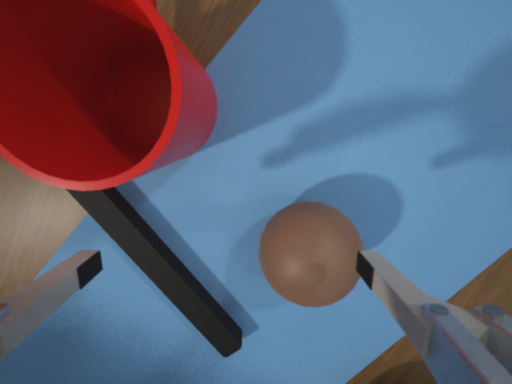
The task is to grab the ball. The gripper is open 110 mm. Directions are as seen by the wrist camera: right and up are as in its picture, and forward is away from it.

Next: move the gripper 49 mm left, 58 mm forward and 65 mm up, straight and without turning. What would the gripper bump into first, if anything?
Nothing

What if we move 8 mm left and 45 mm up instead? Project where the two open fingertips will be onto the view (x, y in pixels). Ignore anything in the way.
(82, 156) and (337, 157)
